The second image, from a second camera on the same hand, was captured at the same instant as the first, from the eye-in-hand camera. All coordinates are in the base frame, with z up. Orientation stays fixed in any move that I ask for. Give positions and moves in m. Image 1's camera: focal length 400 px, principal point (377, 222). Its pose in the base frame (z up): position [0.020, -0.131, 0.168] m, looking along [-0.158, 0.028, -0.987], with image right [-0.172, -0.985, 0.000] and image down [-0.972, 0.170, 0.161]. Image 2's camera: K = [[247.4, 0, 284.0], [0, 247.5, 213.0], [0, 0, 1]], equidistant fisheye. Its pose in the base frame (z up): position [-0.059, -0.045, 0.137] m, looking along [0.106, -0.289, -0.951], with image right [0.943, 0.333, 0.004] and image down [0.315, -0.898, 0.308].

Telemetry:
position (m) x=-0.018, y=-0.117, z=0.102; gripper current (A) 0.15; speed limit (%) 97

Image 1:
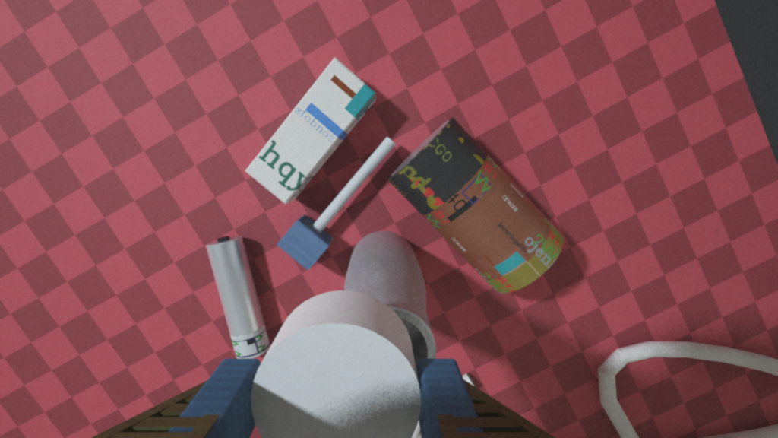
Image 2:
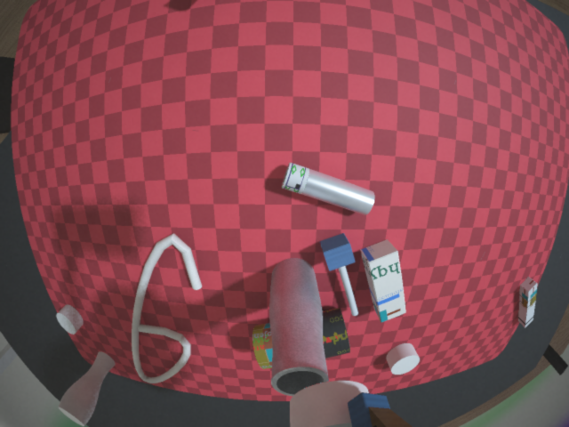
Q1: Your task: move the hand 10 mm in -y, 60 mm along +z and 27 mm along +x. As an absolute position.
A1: x=0.009, y=-0.127, z=0.162
